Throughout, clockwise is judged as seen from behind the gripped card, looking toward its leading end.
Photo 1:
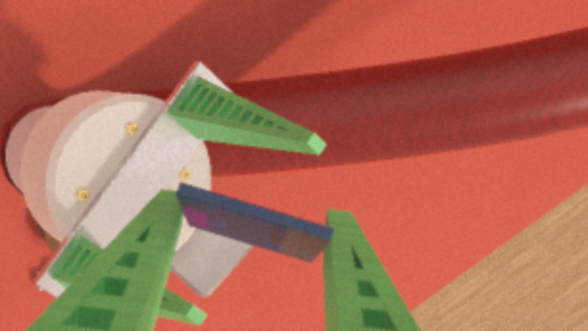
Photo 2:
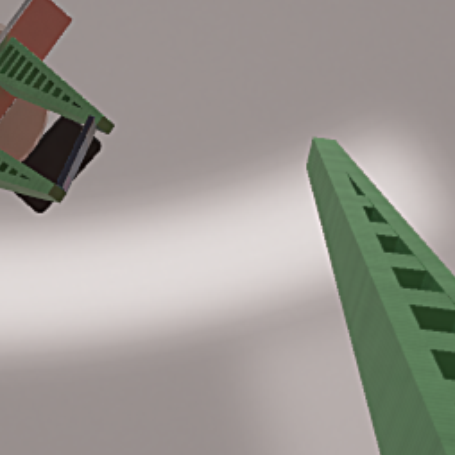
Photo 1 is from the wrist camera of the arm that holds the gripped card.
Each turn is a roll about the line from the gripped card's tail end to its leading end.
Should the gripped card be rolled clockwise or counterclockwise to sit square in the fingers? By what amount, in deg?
10° counterclockwise

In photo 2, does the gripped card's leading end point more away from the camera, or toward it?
Toward
